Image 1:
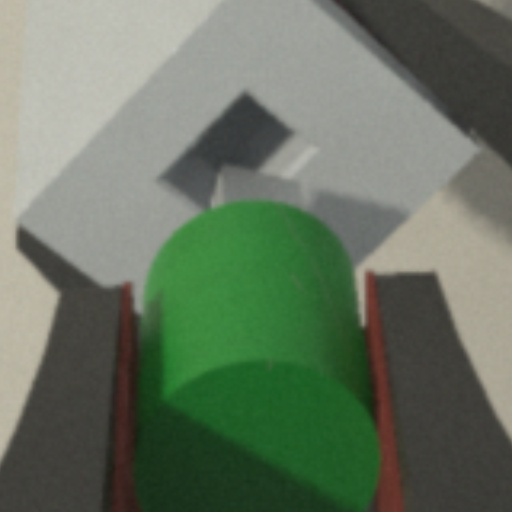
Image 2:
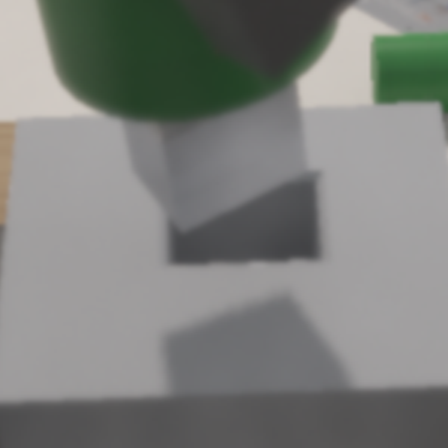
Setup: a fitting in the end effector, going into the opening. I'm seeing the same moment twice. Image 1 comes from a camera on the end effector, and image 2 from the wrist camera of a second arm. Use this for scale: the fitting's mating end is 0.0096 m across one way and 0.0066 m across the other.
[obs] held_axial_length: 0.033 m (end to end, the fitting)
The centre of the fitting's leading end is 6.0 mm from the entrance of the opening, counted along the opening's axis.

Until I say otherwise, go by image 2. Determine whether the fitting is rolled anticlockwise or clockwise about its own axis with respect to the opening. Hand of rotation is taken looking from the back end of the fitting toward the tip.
Anticlockwise

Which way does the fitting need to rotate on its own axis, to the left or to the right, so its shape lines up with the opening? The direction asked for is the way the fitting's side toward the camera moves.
Left

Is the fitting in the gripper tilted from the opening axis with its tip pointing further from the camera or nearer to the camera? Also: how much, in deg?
Nearer, 1°

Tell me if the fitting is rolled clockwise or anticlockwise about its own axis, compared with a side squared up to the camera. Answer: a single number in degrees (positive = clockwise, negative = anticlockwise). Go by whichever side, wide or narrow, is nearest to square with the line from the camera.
-23

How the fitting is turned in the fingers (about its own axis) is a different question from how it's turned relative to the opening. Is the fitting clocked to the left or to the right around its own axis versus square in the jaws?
Left

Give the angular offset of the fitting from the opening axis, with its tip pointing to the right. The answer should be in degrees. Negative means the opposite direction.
5

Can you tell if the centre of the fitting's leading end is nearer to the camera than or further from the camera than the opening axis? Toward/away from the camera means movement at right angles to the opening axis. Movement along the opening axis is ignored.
Nearer
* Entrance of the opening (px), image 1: (237, 164)
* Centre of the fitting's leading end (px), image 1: (246, 218)
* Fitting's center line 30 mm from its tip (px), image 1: (255, 438)
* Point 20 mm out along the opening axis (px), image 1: (260, 277)
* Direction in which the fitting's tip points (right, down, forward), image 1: [-0.01, -0.52, 0.85]
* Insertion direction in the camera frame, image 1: [-0.08, -0.47, 0.88]
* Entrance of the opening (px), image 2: (243, 217)
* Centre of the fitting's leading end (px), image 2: (220, 174)
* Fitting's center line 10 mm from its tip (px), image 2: (200, 59)
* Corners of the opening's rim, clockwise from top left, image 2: (167, 181), (316, 175), (323, 255), (166, 261)
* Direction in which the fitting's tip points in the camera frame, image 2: [0.11, 0.71, 0.70]
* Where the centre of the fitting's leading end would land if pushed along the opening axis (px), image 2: (223, 236)
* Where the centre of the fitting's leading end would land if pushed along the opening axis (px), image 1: (240, 187)

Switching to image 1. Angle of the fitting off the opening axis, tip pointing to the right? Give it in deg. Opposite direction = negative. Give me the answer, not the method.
5

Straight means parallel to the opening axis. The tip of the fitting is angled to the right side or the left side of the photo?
It is angled to the right side.

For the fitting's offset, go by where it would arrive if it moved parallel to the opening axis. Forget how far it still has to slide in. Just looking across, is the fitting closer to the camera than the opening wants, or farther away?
farther away

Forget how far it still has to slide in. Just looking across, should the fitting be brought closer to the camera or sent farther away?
closer

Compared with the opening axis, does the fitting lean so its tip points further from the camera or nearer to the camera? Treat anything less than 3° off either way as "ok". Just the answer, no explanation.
ok

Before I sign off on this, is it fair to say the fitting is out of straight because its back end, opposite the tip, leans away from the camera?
Yes
